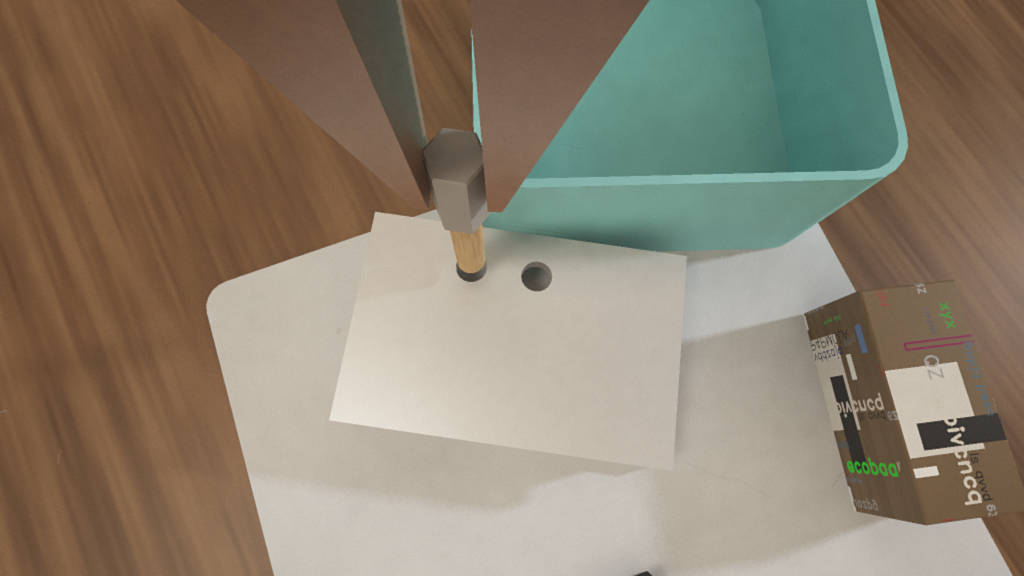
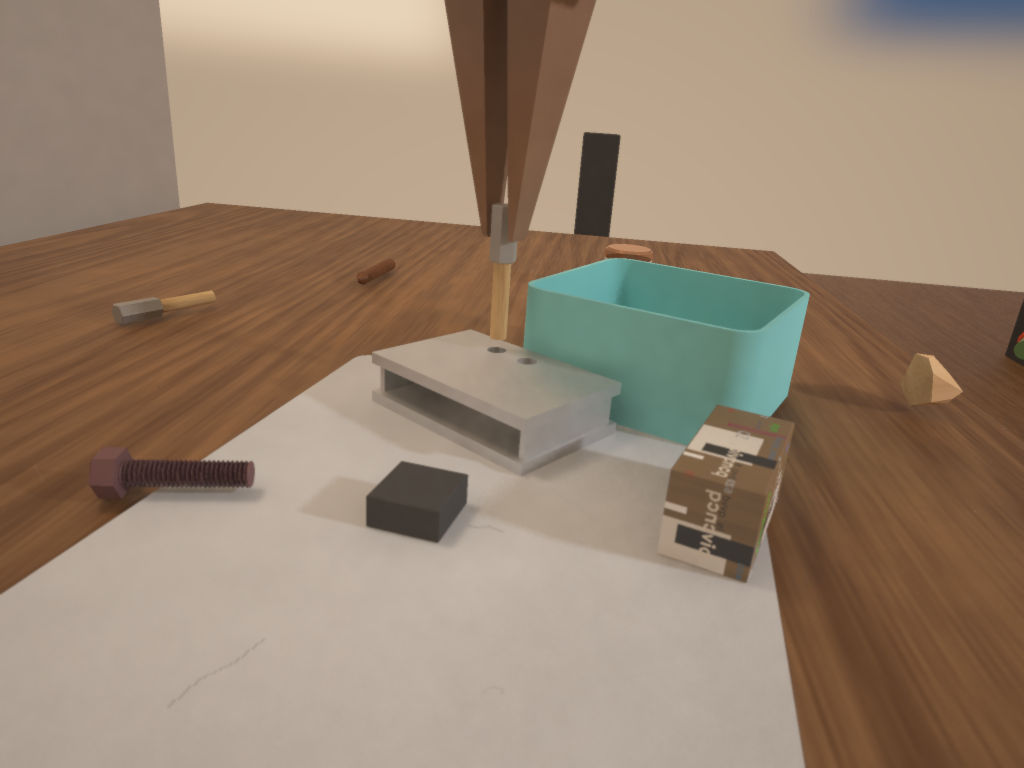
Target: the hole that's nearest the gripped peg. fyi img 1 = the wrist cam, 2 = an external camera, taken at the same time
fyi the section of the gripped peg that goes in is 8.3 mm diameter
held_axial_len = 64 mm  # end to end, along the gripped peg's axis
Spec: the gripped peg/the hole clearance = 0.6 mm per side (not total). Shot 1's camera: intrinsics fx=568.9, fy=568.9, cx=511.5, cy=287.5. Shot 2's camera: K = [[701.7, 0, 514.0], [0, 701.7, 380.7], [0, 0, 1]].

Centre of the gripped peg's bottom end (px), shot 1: (471, 259)
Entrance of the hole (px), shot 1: (471, 267)
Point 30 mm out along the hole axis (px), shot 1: (465, 232)
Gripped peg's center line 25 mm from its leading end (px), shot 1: (466, 229)
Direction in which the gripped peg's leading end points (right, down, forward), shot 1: [-0.02, 0.26, 0.97]
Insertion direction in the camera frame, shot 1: [-0.02, 0.26, 0.97]
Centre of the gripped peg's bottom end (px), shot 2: (498, 337)
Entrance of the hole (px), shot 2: (496, 350)
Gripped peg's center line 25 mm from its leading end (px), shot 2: (501, 287)
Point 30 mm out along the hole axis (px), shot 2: (500, 290)
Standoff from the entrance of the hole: 0.0064 m
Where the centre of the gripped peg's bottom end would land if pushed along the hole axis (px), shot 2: (497, 350)
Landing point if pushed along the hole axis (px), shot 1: (472, 266)
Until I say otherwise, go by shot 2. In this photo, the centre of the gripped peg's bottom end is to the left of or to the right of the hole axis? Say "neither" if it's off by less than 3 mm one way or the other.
neither
